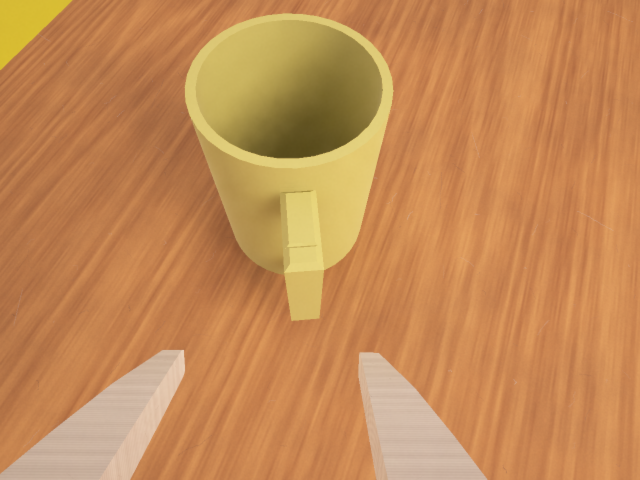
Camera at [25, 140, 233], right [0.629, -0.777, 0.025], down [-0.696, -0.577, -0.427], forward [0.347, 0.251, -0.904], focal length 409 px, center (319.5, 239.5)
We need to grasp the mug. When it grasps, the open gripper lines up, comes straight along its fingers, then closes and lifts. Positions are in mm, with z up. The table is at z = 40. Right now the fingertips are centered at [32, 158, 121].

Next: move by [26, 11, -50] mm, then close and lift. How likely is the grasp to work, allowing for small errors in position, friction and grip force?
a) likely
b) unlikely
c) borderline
c

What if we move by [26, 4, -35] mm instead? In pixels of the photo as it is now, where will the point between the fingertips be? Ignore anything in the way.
[318, 313]

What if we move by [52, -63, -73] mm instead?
[476, 386]

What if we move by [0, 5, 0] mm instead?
[256, 348]

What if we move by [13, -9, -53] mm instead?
[321, 371]

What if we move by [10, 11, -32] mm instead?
[274, 332]

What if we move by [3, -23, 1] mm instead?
[347, 409]

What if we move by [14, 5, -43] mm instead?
[297, 340]
